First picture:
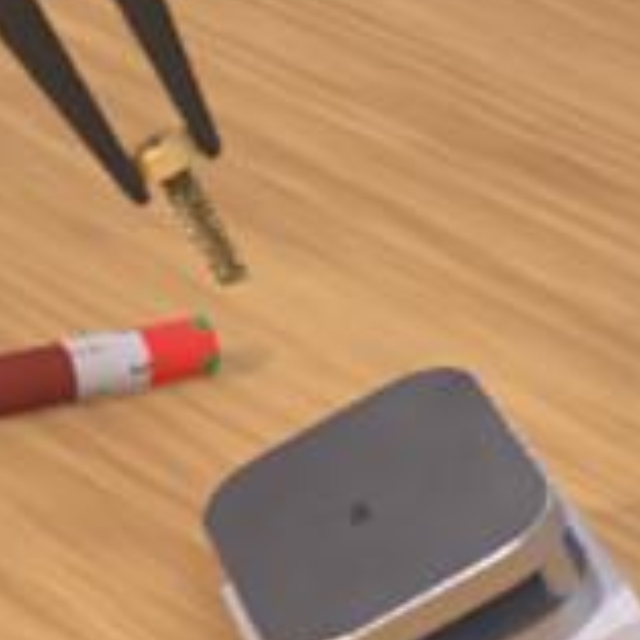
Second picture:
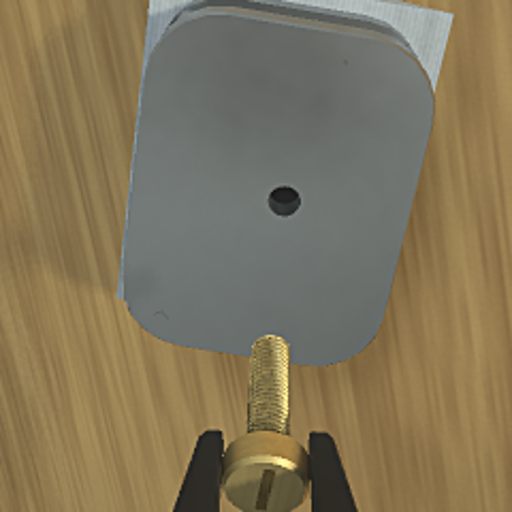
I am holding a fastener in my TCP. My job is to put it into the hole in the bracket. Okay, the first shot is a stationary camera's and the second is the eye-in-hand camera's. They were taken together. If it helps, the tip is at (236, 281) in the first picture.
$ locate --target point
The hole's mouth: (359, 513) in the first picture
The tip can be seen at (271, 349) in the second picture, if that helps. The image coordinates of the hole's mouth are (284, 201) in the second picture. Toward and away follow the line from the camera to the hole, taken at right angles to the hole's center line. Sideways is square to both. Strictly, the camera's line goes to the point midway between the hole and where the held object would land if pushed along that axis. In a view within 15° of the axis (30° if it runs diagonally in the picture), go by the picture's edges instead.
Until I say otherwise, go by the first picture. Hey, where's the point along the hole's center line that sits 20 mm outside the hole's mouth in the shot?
(298, 404)
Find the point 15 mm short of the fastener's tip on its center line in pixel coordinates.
(182, 188)
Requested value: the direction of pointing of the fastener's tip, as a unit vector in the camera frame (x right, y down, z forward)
[0.43, 0.77, 0.48]
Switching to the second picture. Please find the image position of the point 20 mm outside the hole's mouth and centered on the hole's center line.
(283, 253)
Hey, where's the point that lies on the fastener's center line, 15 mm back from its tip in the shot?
(267, 437)
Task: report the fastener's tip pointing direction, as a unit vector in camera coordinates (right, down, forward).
[0.04, -0.54, 0.84]
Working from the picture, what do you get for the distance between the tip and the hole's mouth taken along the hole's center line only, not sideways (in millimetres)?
39.0
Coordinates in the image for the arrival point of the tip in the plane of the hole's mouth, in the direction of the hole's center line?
(275, 224)
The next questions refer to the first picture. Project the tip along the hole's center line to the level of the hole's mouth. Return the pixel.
(356, 498)
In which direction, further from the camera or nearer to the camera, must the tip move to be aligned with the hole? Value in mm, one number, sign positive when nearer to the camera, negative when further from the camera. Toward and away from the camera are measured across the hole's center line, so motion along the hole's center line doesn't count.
4.5
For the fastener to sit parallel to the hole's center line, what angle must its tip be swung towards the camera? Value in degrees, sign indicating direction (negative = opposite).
-9
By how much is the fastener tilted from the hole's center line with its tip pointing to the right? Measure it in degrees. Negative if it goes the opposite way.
1
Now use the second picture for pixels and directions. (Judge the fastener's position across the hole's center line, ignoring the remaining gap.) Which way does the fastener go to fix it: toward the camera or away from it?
Toward the camera, 4.4 mm.
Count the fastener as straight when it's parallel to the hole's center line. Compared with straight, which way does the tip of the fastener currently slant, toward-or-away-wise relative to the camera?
Toward the camera
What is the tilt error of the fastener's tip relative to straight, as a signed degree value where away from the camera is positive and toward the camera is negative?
-9°
